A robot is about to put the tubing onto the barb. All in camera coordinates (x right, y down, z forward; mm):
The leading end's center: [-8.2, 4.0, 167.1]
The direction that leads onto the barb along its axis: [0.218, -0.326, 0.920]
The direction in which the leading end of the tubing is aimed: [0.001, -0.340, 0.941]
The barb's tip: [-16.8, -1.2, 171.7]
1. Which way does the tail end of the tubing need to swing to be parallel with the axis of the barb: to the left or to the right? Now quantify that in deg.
13° left
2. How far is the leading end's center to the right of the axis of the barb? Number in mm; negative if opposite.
9.7
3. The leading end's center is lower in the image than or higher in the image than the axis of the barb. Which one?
Lower
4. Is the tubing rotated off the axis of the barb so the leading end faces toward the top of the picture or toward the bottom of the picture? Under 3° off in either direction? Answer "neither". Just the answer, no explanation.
neither
